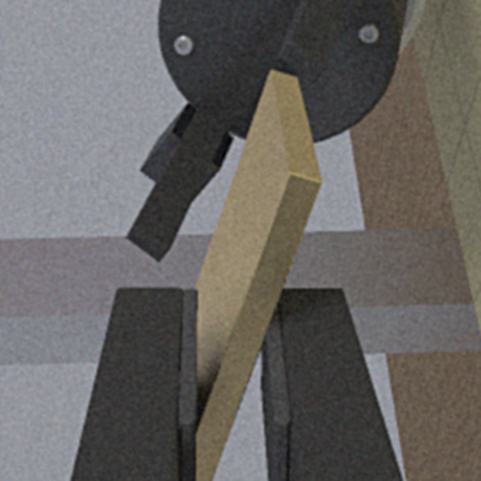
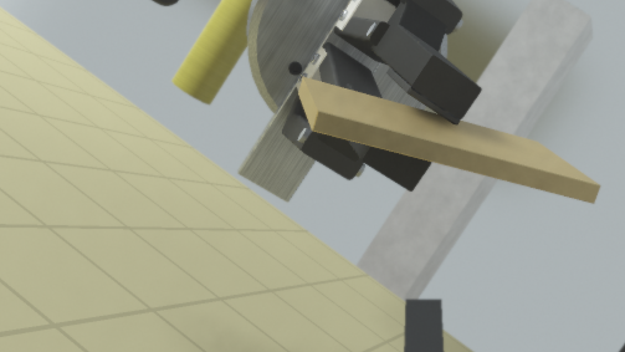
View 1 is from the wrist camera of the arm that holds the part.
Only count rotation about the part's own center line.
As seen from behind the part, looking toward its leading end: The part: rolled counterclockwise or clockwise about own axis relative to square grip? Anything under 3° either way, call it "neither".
Clockwise
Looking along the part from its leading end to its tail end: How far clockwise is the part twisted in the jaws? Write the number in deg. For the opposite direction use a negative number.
-17
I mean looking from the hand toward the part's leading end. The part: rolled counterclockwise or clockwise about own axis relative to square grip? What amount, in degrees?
Clockwise, 17°
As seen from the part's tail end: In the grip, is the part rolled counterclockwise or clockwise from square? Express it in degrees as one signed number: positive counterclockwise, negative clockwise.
-17
